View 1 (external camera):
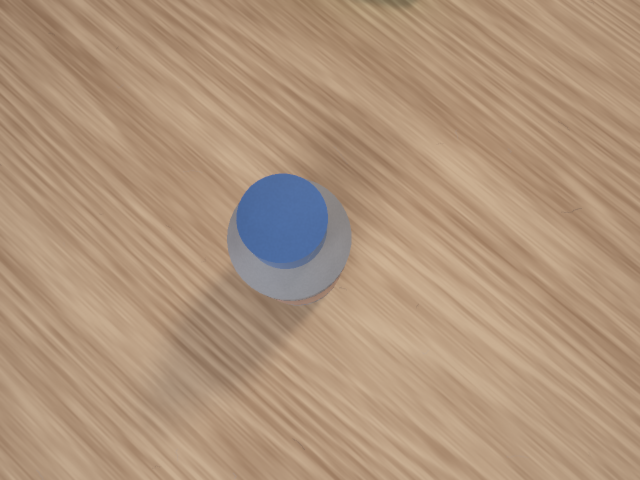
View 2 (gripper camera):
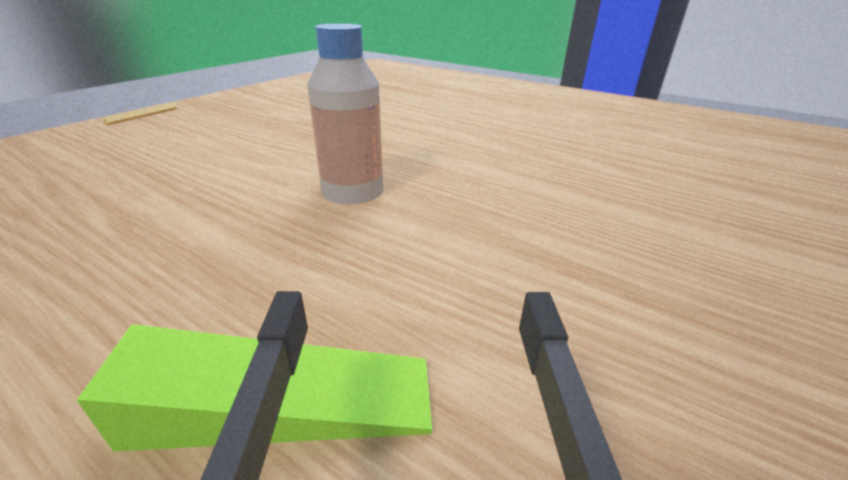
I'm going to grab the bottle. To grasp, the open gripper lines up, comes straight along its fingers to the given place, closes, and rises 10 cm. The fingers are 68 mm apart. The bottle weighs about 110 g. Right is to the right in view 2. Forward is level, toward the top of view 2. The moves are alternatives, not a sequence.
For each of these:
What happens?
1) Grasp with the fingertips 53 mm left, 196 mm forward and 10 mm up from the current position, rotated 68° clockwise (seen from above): It's held firmly, and lifts cleanly.
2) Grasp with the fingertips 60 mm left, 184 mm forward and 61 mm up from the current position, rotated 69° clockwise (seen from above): It slips out as the fingers close.
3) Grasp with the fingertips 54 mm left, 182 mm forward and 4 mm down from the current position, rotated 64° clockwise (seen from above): It's held firmly, and lifts cleanly.
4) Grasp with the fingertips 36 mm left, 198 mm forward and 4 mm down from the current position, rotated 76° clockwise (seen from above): It's held firmly, and lifts cleanly.
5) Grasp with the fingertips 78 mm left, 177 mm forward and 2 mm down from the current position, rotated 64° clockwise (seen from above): The fingers miss it, and close on air.
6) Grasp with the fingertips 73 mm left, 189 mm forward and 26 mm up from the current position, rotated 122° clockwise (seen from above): A finger catches its edge, and pushes it aside.
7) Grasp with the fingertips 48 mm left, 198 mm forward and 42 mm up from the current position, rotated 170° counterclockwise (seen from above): It slips out of the fingers as they lift.
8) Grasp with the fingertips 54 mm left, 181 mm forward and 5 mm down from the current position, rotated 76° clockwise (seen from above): It's held firmly, and lifts cleanly.
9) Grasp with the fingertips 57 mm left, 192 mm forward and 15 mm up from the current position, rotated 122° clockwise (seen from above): It's held firmly, and lifts cleanly.
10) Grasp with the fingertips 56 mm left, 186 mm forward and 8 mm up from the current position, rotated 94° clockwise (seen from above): It's held firmly, and lifts cleanly.
